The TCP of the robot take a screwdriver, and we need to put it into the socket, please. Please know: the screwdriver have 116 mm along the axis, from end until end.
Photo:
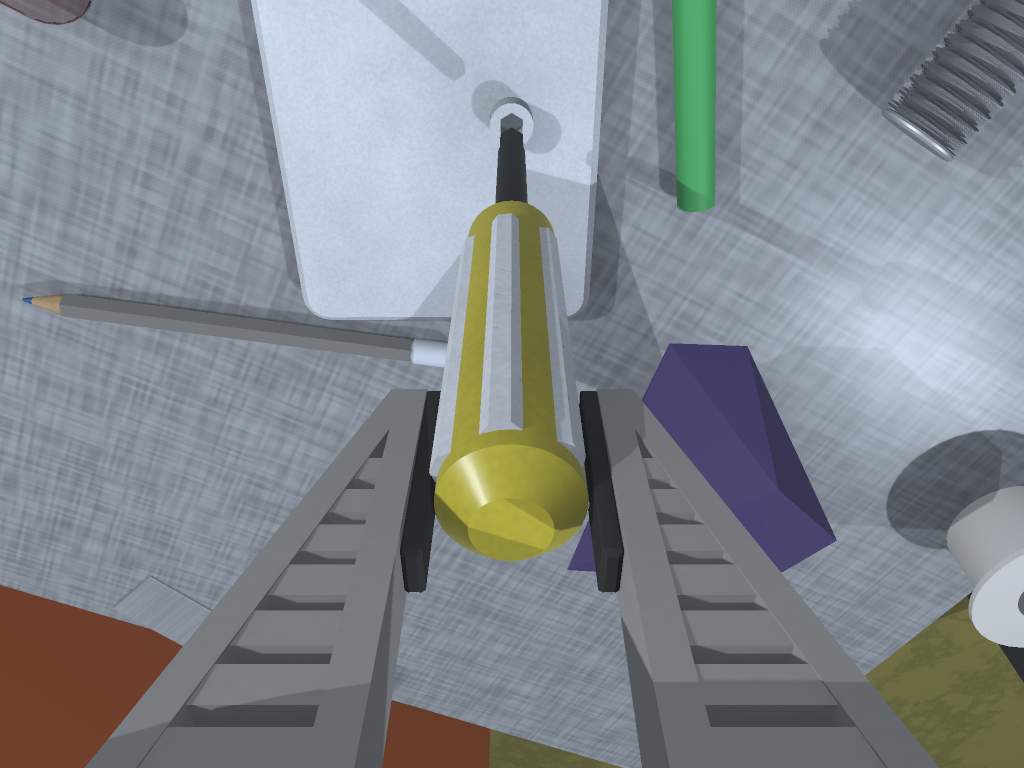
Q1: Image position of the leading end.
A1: (511, 140)
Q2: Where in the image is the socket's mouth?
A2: (511, 126)
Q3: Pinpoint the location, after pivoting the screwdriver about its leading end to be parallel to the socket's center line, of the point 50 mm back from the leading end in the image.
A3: (512, 227)
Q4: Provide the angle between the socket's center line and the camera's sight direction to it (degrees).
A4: 14°
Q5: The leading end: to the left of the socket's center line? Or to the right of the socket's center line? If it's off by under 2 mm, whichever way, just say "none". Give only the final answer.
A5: none
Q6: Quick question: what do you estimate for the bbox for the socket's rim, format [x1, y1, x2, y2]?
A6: [500, 113, 522, 138]
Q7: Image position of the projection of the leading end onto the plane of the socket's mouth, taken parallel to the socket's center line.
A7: (511, 126)
